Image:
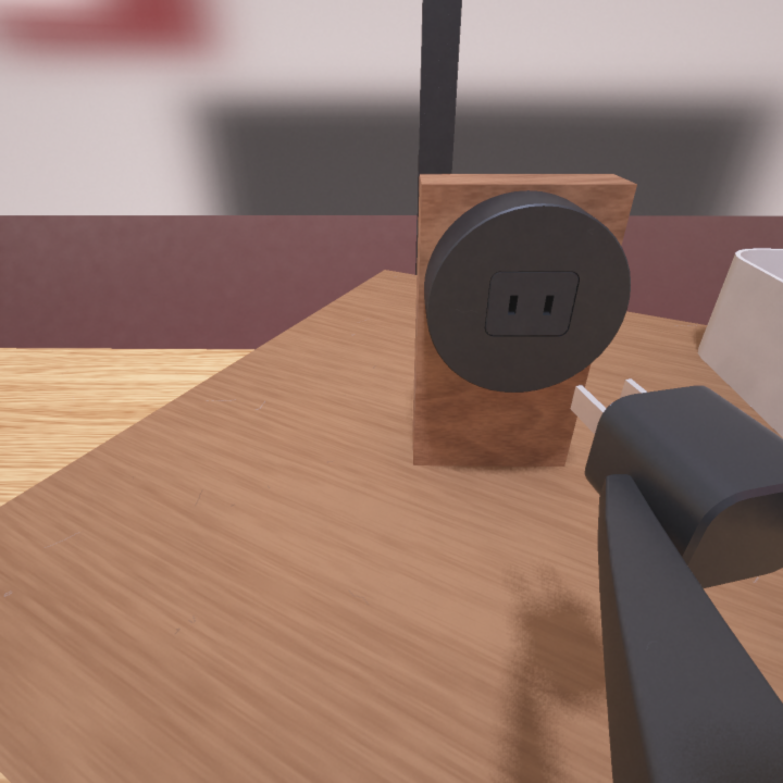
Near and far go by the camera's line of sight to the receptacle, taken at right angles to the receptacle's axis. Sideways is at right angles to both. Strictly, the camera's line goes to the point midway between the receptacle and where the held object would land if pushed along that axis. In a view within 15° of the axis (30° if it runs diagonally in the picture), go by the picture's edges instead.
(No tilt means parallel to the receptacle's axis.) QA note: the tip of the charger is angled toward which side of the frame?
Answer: Left
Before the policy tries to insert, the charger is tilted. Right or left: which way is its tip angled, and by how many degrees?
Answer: Left, 10.8 degrees
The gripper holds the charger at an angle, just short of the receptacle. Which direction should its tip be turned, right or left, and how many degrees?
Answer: Right, 10.8 degrees
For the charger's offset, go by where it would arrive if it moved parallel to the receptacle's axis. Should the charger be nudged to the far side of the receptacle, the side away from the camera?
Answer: Yes
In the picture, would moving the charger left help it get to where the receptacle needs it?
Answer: Yes
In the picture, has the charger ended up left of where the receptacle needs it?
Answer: No
